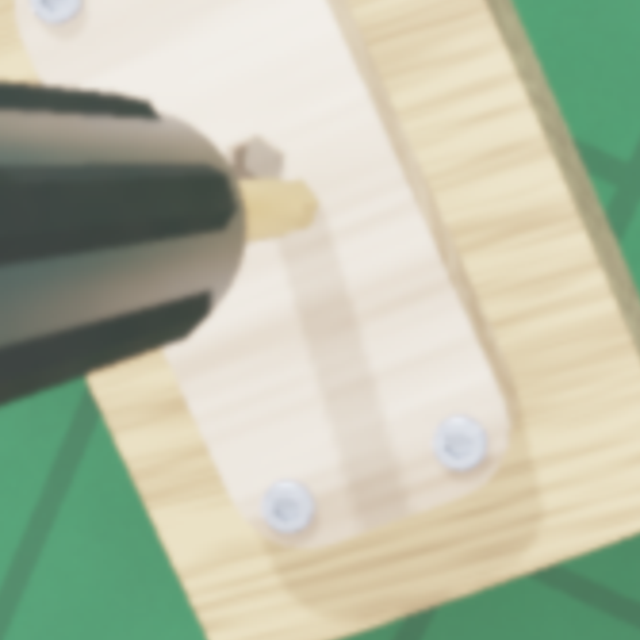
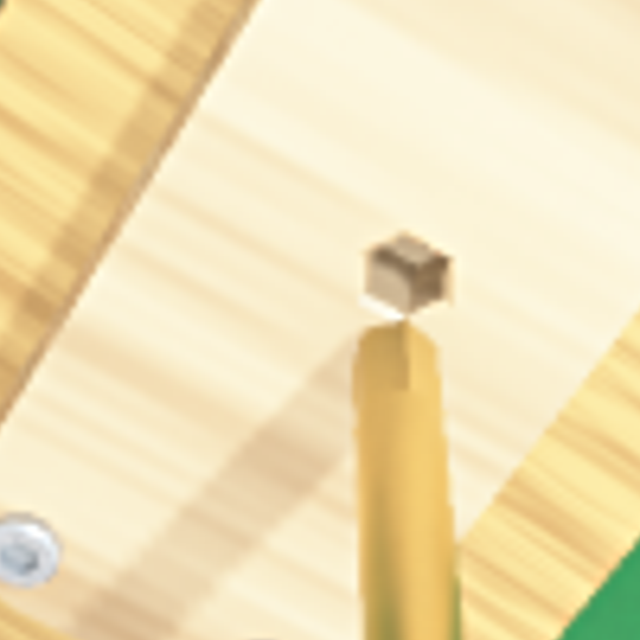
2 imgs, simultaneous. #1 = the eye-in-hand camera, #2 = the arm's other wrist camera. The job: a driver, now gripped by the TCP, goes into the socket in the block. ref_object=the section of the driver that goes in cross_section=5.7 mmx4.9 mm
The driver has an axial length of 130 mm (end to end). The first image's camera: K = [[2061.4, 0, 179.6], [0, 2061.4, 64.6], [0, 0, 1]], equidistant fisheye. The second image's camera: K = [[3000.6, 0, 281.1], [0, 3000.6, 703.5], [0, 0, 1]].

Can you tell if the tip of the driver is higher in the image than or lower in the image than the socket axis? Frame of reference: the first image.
lower
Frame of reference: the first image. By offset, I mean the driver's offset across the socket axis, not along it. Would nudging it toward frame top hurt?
No
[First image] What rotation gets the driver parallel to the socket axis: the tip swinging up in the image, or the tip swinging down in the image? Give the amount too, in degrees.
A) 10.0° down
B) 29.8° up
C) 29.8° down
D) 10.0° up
D
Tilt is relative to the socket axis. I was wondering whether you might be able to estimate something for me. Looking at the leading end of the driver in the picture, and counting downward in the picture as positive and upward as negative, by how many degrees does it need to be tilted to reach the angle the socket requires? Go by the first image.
-10.0°
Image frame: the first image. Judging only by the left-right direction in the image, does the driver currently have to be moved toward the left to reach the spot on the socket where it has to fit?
Yes
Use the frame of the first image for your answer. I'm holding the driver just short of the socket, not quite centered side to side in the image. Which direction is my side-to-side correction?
Leftward.
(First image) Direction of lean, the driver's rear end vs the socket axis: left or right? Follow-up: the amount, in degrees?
right, 0.9°
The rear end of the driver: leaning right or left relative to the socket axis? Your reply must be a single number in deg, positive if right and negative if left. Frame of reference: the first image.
+0.9
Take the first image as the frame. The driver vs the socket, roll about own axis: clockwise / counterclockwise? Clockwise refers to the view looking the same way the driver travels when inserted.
clockwise
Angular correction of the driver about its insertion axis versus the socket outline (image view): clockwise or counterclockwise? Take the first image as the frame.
counterclockwise
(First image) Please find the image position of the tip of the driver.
(293, 205)
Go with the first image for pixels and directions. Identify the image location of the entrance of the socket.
(255, 168)
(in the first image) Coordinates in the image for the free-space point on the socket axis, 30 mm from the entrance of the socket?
(174, 231)
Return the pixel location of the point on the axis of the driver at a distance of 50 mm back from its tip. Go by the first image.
(165, 222)
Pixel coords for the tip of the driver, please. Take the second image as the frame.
(394, 354)
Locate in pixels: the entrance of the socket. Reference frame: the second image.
(404, 280)
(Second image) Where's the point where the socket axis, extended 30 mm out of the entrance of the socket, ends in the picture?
(340, 564)
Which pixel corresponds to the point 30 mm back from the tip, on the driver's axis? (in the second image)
(411, 608)
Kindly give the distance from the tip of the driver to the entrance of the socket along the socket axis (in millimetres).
1 mm
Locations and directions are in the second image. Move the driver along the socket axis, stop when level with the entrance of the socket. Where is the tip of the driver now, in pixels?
(395, 349)
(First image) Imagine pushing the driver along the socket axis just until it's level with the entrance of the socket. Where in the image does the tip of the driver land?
(294, 204)
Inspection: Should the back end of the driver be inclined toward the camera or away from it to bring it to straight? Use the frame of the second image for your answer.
The back end should be inclined 6.5° away from the camera.
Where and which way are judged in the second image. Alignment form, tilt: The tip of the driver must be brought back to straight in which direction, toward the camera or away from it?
The tip must be brought back 6.5° toward the camera.
